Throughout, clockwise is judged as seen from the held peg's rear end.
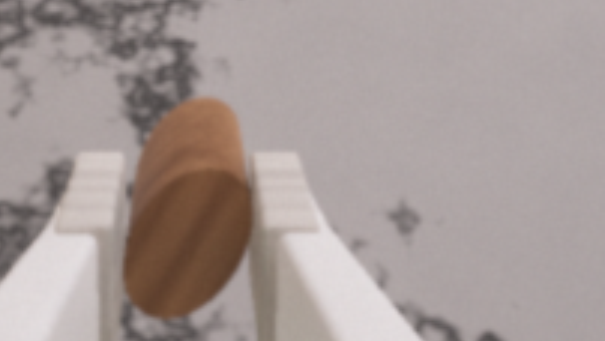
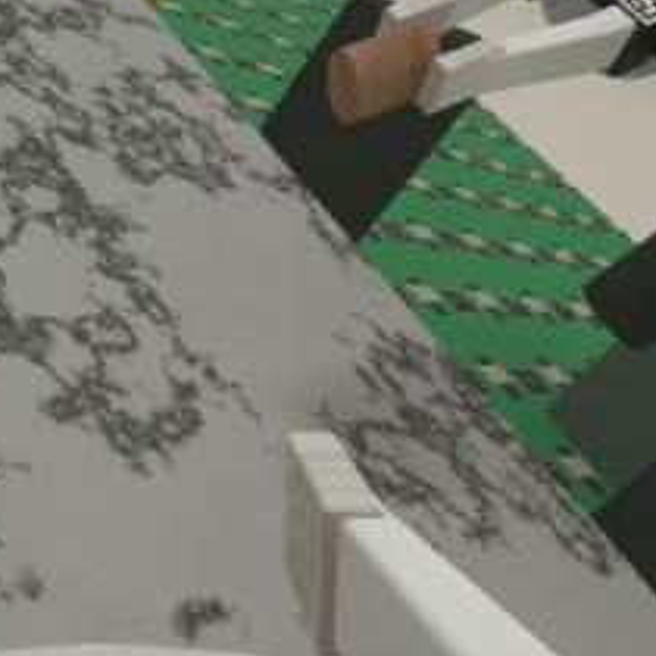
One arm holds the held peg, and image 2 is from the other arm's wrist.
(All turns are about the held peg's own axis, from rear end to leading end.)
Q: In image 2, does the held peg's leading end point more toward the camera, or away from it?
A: Toward
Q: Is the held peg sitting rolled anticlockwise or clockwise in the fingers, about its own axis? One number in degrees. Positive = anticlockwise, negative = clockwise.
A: -28
